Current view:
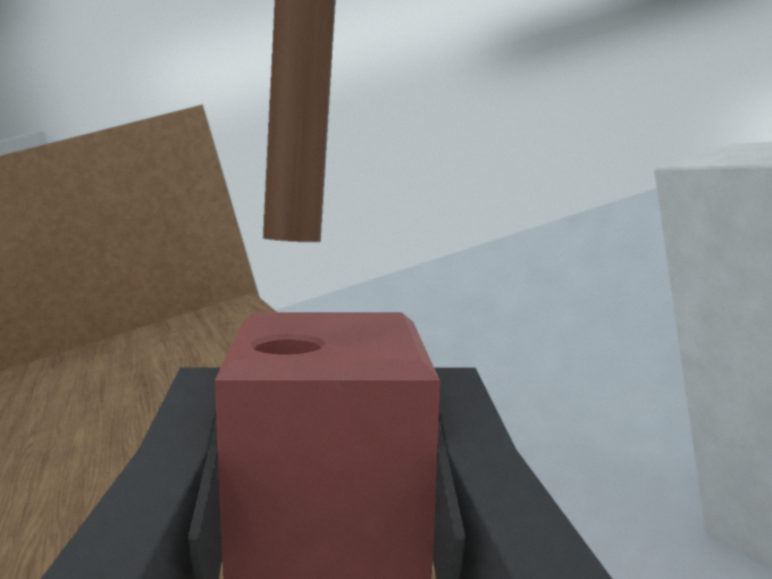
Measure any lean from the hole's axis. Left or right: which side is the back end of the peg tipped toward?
Right
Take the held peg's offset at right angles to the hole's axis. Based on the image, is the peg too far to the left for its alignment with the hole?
No
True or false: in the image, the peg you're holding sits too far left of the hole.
False
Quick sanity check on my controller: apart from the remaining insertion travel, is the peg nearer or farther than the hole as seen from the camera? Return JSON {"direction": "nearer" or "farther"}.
{"direction": "nearer"}
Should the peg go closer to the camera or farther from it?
Farther
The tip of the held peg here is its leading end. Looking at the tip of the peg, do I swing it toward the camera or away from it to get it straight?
Away
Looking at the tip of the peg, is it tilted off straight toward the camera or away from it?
Toward
